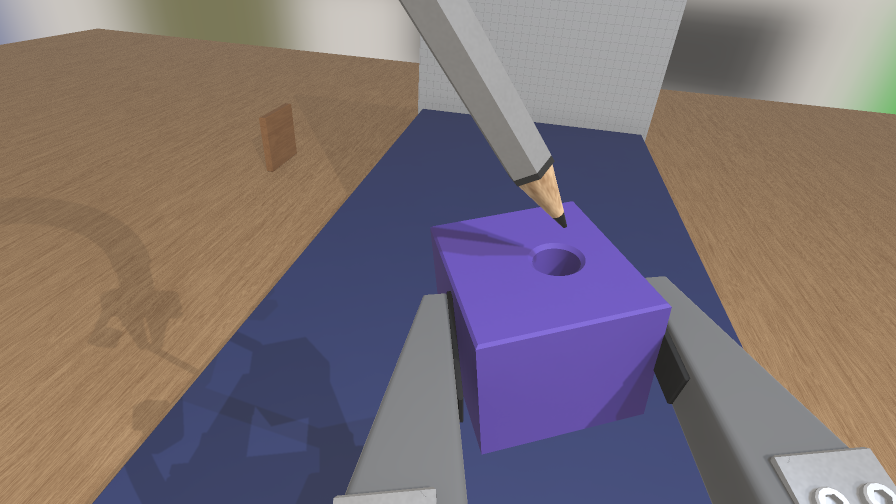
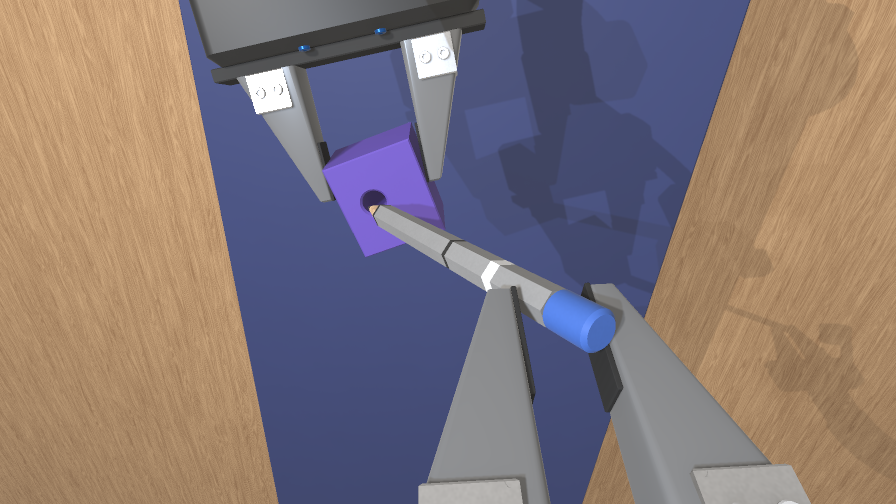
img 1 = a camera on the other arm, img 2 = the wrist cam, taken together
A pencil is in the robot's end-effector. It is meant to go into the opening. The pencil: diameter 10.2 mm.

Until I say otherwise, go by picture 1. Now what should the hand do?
Tilt the pencil's tail end 26.1° to the right and 11.6° away from the viewer, pivoting on its leading end. Shift the pencil 1.4 mm to the left and 1.8 mm away from the viewer. Then guide it straight in.
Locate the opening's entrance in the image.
[556, 258]
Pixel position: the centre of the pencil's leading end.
[565, 226]
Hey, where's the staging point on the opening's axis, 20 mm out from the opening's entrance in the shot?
[561, 184]
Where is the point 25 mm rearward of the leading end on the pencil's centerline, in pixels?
[514, 140]
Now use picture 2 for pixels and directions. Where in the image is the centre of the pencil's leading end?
[369, 207]
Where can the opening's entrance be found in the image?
[374, 202]
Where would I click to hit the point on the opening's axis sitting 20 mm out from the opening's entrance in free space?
[369, 219]
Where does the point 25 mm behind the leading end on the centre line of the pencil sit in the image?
[390, 219]
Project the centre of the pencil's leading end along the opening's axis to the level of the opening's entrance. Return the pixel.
[371, 199]
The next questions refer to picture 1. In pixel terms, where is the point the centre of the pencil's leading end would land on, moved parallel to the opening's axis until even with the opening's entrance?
[562, 263]
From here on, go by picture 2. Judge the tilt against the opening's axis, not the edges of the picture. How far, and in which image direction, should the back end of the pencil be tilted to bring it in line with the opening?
23.0° to the left
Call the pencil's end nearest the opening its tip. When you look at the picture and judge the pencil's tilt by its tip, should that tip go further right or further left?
The tip should go further right.
